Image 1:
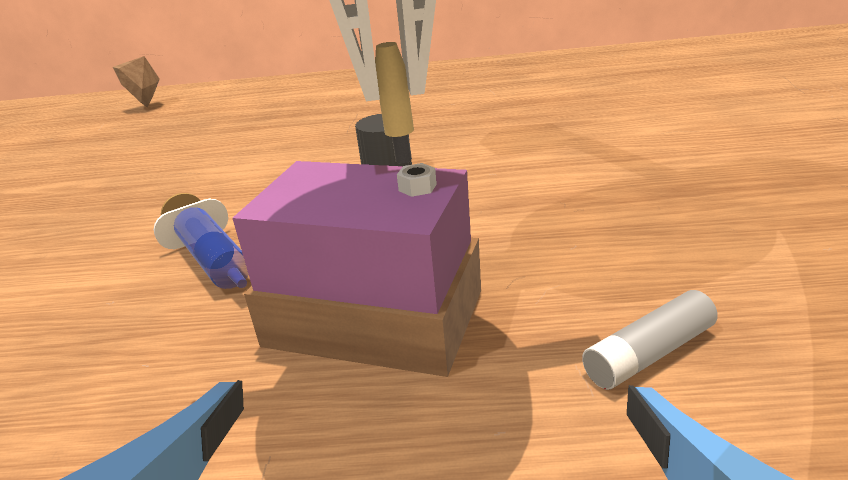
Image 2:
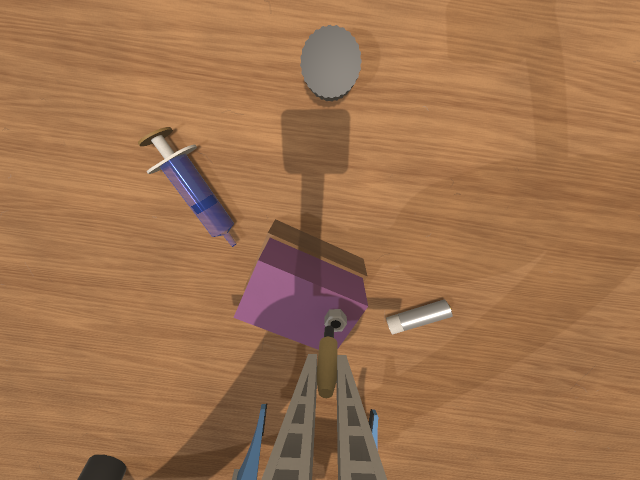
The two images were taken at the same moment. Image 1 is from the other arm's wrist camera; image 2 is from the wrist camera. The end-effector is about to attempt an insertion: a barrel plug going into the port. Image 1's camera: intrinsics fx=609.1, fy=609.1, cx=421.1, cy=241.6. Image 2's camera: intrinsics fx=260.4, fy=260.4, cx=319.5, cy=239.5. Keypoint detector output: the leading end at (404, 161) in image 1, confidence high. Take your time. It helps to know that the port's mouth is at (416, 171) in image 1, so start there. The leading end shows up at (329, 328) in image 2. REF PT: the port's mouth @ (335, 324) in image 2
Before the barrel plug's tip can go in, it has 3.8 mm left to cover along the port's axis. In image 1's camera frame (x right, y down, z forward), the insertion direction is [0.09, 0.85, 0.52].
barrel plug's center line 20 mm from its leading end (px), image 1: (395, 104)
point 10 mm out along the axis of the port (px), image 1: (413, 143)
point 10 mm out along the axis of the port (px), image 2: (335, 337)
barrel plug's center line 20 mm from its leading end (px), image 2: (327, 357)
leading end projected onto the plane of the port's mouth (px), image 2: (329, 323)
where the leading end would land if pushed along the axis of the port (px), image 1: (405, 172)

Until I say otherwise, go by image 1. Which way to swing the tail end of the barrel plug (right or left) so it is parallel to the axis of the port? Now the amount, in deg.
2 degrees right

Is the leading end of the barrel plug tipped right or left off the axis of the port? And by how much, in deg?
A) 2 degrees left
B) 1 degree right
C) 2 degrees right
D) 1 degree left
C
